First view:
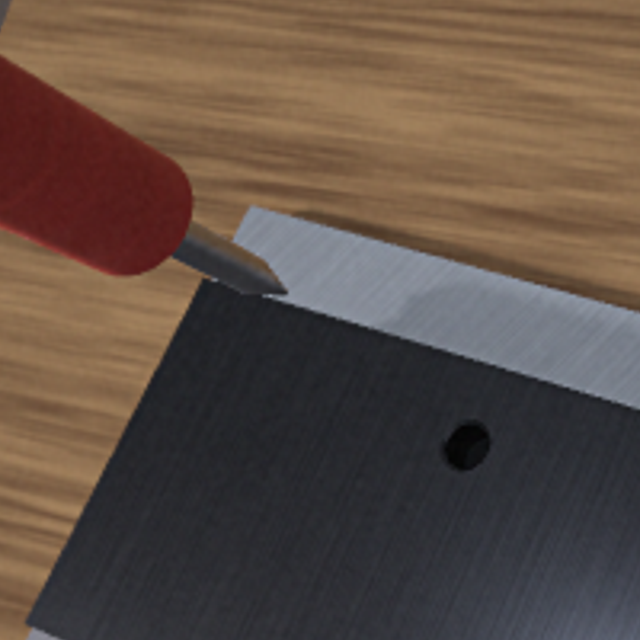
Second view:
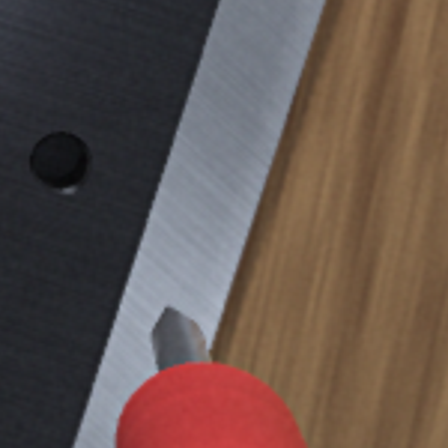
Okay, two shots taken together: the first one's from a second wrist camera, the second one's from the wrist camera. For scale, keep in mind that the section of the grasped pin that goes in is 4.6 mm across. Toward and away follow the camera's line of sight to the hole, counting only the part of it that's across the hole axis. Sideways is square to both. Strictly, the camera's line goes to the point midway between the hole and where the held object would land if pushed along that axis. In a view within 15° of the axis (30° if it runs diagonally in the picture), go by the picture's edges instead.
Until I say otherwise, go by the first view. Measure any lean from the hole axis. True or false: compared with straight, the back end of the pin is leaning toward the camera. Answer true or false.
true
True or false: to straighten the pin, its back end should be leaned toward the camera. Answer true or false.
false
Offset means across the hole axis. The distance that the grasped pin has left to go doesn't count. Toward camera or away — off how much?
1.5 mm toward the camera.
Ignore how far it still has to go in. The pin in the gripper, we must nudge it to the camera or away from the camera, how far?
Away from the camera, 1.5 mm.
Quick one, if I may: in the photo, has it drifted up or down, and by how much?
Up, 3.4 mm
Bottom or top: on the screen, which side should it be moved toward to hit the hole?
bottom
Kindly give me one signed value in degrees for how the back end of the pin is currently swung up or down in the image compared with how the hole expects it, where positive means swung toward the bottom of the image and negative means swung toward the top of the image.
+5°
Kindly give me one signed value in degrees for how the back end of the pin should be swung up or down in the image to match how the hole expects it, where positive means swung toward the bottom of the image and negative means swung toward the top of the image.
-5°
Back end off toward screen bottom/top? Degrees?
Toward screen bottom, 5°
